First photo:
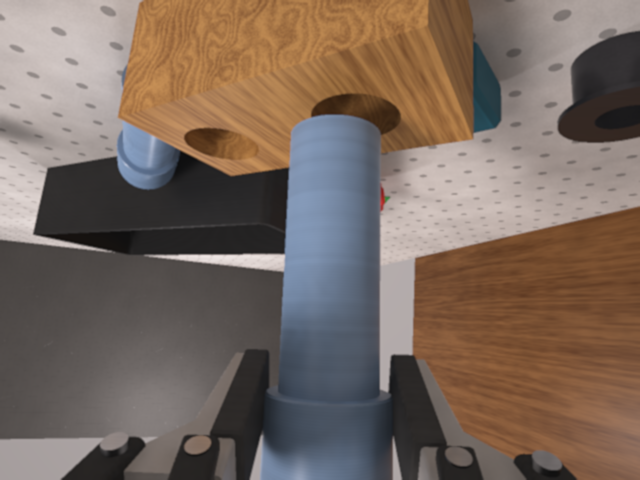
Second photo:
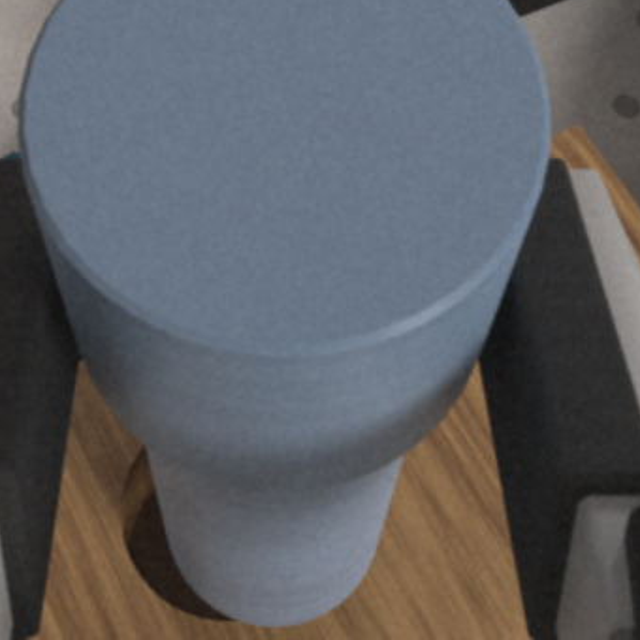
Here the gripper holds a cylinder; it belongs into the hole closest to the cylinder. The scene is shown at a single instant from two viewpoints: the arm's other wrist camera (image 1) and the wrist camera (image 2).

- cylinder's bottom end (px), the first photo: [335, 137]
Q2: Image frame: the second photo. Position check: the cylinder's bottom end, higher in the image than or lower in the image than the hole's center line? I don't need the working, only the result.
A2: lower
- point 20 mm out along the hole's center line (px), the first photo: [351, 181]
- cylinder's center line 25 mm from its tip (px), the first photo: [333, 219]
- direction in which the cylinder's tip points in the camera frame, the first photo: [0.03, -0.98, 0.20]
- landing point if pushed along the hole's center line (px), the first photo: [337, 113]
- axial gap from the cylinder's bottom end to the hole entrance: 8 mm
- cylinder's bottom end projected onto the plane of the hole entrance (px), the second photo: [269, 528]
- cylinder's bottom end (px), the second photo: [272, 513]
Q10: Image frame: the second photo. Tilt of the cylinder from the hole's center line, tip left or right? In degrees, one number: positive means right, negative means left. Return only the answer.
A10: +2
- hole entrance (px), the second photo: [226, 509]
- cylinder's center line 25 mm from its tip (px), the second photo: [274, 454]
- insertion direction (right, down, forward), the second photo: [-0.02, 0.52, 0.86]
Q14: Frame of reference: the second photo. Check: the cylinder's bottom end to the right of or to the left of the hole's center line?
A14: right
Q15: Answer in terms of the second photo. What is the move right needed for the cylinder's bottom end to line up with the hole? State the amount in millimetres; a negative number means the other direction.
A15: -6
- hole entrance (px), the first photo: [355, 118]
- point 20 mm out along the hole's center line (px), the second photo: [229, 465]
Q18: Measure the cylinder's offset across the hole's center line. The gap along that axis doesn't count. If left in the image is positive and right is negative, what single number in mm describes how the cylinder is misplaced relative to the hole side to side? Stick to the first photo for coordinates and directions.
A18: +6 mm
